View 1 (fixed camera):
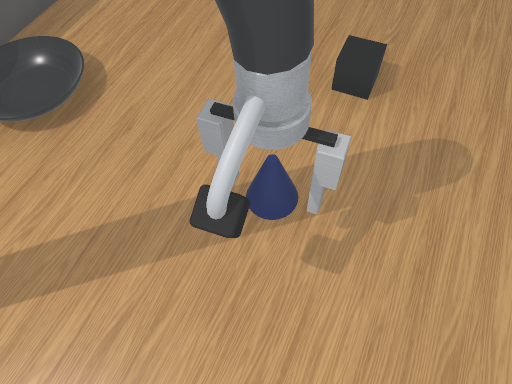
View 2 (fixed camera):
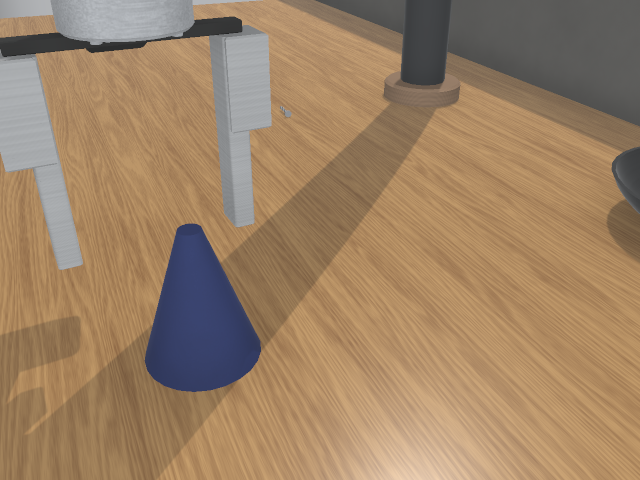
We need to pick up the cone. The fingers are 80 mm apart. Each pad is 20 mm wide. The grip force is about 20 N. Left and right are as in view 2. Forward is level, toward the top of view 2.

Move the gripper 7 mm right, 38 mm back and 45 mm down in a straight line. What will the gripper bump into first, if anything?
The cone
